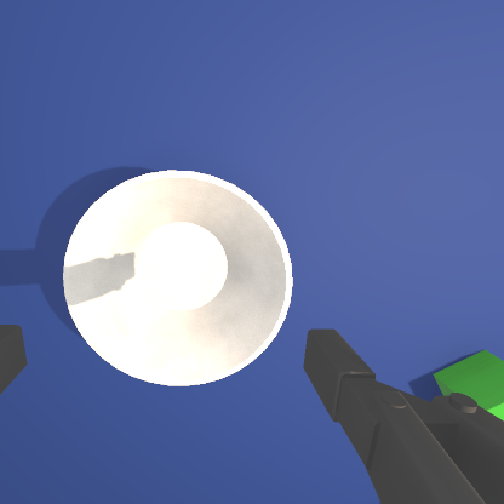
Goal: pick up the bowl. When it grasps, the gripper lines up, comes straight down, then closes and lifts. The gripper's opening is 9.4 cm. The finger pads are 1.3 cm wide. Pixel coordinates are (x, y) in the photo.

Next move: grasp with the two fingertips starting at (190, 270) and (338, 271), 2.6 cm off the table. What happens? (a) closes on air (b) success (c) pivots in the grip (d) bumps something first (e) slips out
c
